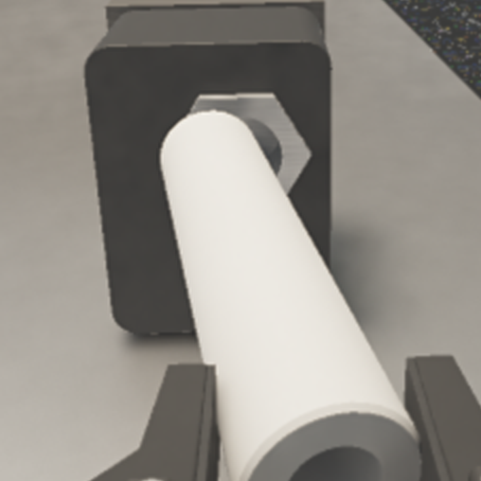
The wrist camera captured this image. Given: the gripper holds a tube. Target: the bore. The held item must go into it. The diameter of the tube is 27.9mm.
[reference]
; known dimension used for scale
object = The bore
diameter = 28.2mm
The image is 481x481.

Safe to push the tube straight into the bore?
No. Swing the tube's rear end 12° to the left and 2° further from the camera, pivoting on its tip. Shift the tube 9 mm to the right and 7 mm further from the camera. Then push it straight in.
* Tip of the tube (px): x=209, y=156
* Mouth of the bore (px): x=238, y=157
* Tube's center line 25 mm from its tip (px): x=223, y=194
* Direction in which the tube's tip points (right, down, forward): [-0.24, -0.32, 0.92]
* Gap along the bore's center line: 18 mm
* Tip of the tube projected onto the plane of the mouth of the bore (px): x=213, y=133
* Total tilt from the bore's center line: 12°
